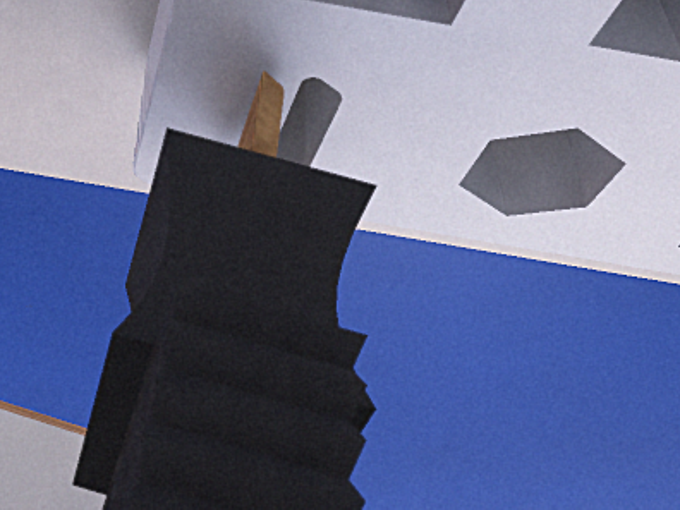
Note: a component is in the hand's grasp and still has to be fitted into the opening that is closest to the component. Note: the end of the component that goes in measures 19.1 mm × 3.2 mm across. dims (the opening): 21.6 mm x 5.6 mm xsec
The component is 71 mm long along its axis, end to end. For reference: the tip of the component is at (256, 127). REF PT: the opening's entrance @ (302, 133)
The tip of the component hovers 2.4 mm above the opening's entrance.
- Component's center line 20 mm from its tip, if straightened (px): (254, 275)
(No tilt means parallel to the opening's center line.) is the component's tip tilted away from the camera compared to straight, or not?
yes
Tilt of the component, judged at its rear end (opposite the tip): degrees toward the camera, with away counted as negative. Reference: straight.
8°
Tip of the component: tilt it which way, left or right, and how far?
5° to the left
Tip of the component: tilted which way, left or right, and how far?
5° to the right
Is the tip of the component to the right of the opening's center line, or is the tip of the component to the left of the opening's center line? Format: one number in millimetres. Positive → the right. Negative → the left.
-5.7
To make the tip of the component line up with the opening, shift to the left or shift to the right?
Right
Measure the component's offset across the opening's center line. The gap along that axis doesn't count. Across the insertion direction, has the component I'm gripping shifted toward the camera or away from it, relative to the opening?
It has shifted toward the camera.
